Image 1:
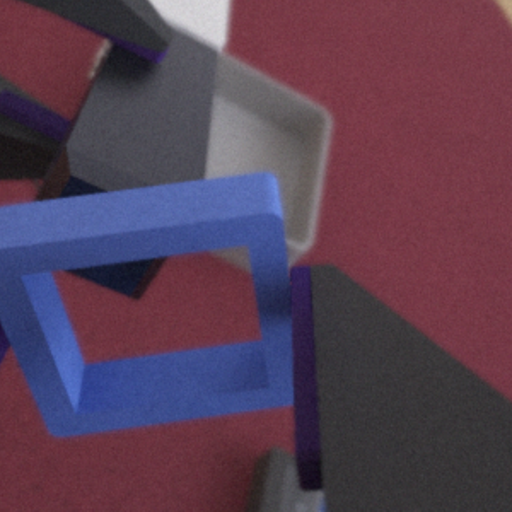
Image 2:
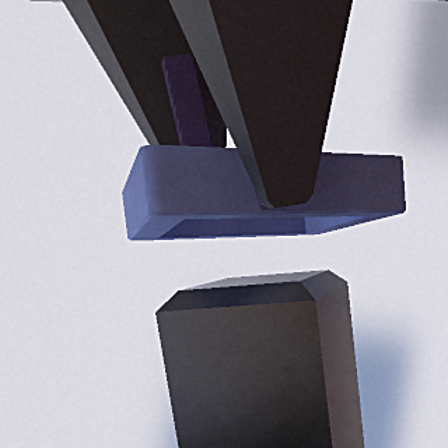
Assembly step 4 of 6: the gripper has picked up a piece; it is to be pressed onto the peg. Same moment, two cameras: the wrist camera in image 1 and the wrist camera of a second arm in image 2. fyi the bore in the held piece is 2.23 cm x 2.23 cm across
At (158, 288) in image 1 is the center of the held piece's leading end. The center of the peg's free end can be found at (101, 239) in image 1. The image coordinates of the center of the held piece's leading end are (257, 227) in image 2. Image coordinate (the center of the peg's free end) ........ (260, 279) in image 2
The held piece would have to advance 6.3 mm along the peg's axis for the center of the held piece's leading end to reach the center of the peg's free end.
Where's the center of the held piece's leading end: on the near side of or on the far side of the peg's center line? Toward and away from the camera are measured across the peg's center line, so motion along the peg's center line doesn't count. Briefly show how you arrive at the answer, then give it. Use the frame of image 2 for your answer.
Image 2: leading end at (257, 227), peg at (260, 279)
Image 1: leading end at (158, 288), peg at (101, 239)
Let g be the gap along the axis, d the offset away from image 2's camera, and s the offset to the right in image 2
s ≈ 0.5 mm
In image 2 it looks 6.8 mm out along the axis: 1.0 g + 0.07 d = 6.8
In image 1 it looks 7.8 mm across the axis (right is positive): 0.99 d + 0.15 s = 7.8
Solving: g = 6.3 mm, d = 7.8 mm
=> far side
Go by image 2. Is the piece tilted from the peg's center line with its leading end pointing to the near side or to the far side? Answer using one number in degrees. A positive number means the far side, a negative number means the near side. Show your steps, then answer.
If it were straight, the piece would be seen about 91° from end-on
It's seen about 95° from end-on
Its tail end leans 95 - 91 = 4° to the far side, so its leading end points to the near side
=> -4
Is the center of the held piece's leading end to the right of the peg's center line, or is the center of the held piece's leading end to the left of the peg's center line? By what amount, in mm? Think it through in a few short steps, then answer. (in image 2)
Leading end at (257, 227), peg at (260, 279)
Gap along the axis ≈ 6.3 mm
Pushed straight on, it lands at (263, 274)
Its miss has a component of 4.1 px right
Scale that way ≈ 7.91 px/mm
Offset = 4.1 / 7.91 = 0.5 mm
=> 0.5 mm right
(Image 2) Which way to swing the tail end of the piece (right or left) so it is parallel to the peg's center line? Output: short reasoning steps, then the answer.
Leading end at (257, 227)
10 mm back along its center line: (250, 151)
If it were straight, that would be at (247, 150)
The difference has a component of 2.6 px right
At about 7.8 px/mm, that's 2.6 / 7.8 = 0.3 mm
Its tail end leans asin(0.3 / 10) = 2° that way, so its leading end points left
=> left
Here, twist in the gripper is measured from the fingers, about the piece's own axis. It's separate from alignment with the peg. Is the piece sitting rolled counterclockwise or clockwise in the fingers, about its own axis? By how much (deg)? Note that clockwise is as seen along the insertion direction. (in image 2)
0°
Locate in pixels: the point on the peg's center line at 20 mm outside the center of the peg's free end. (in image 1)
(59, 379)
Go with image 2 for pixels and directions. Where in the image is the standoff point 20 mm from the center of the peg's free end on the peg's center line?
(237, 106)
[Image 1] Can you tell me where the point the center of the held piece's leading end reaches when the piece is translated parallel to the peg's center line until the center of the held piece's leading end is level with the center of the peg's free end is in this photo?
(164, 251)
